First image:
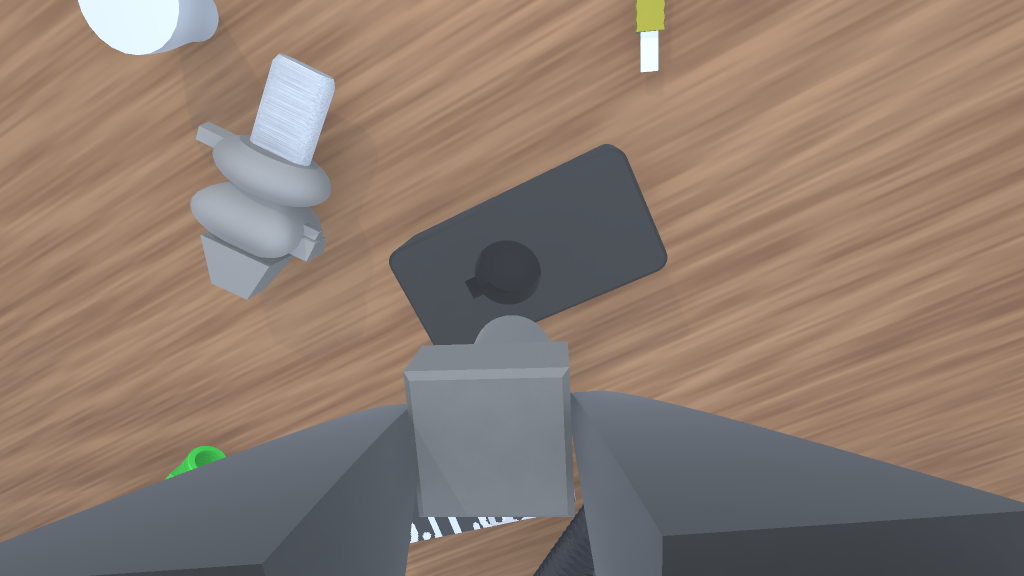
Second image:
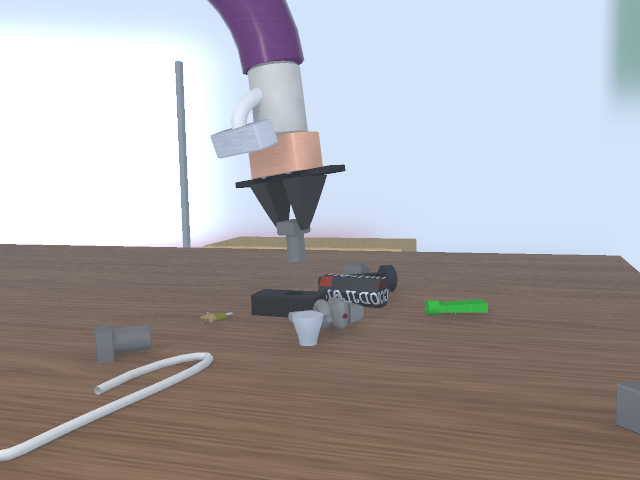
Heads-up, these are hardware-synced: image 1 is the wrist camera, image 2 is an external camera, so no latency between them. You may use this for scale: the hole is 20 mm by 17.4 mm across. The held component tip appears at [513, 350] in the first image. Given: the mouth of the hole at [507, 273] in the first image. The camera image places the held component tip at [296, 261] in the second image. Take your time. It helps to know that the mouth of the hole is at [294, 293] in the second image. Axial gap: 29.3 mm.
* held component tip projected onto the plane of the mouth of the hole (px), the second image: [297, 291]
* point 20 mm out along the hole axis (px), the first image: [498, 298]
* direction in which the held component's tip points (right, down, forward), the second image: [0.09, 0.98, 0.16]
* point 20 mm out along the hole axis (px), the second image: [293, 272]
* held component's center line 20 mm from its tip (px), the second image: [294, 241]
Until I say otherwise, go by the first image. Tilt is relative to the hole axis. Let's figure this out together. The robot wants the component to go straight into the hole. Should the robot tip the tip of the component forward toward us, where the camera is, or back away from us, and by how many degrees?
Forward toward us, 5 degrees.
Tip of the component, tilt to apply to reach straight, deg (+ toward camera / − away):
5°
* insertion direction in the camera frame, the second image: [0.02, 0.99, 0.11]
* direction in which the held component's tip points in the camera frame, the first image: [0.08, -0.22, 0.97]
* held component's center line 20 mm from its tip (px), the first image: [504, 389]
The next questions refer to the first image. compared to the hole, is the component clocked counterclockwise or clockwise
clockwise
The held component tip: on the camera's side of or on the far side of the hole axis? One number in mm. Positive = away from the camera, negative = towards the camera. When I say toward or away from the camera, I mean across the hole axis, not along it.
7.1
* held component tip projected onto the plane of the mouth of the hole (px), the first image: [523, 304]
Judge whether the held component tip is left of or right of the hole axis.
right
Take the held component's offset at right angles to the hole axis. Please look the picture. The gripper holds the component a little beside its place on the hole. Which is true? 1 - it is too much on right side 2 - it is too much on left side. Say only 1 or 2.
1
